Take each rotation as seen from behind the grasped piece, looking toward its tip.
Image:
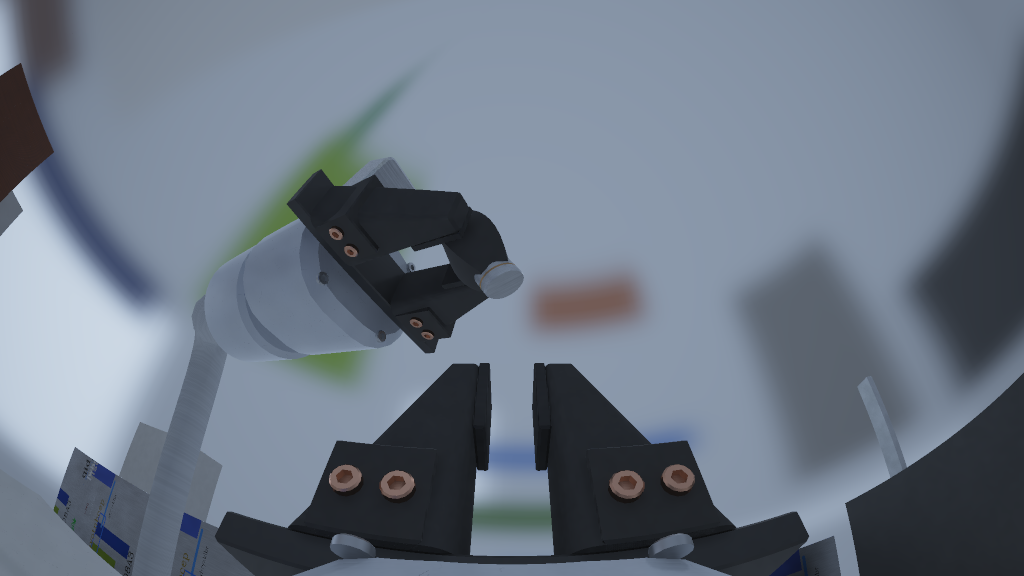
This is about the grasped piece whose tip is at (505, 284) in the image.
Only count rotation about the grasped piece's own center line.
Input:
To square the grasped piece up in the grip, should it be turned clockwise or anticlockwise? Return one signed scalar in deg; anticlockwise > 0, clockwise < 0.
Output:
-12

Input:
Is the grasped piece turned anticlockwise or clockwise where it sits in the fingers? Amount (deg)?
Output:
anticlockwise, 12 deg
